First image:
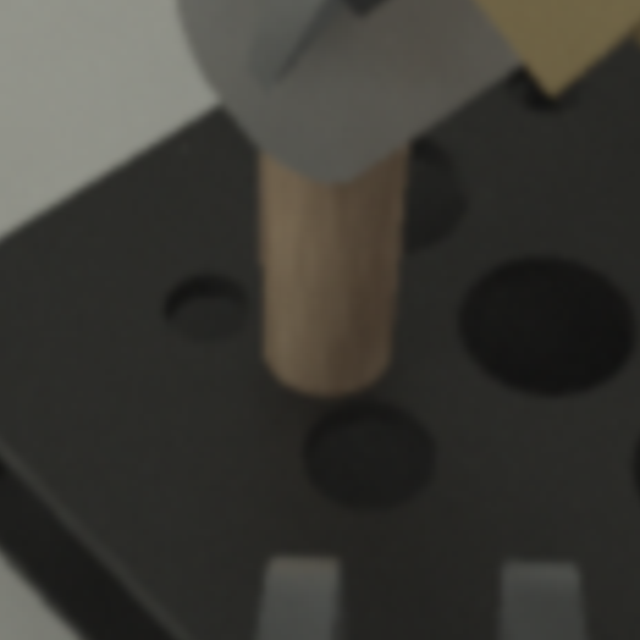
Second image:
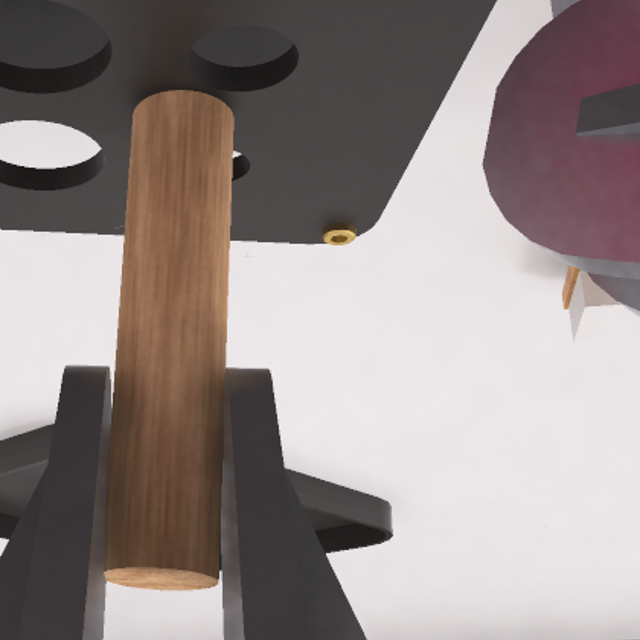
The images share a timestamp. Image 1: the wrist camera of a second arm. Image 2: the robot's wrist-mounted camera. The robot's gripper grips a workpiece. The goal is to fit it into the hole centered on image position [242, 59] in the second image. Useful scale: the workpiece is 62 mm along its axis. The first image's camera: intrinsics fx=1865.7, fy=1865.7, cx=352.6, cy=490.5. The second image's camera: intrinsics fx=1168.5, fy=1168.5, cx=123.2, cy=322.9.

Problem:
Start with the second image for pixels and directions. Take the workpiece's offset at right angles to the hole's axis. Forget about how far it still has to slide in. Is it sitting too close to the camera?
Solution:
No
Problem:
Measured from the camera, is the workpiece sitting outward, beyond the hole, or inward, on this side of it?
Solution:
Outward
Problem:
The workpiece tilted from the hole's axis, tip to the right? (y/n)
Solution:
yes
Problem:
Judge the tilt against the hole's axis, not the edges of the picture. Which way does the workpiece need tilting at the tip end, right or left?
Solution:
Left
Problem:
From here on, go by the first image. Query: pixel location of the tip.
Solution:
(327, 345)
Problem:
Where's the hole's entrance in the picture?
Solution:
(369, 454)
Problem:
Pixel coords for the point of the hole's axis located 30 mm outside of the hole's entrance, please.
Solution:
(375, 264)
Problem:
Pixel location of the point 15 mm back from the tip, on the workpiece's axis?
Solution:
(331, 250)
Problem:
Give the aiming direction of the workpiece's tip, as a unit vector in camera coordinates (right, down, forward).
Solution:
[-0.04, 0.58, 0.81]
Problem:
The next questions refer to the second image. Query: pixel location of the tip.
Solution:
(183, 118)
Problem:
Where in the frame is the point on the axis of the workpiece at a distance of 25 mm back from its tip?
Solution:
(174, 285)
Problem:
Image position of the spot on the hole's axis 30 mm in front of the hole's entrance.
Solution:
(245, 275)
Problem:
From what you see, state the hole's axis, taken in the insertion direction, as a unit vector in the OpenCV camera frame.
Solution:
[0.03, -0.92, 0.39]
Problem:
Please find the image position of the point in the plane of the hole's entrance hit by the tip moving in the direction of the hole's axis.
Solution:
(183, 116)
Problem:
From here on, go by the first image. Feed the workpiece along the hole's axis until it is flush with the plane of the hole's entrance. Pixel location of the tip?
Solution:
(327, 347)
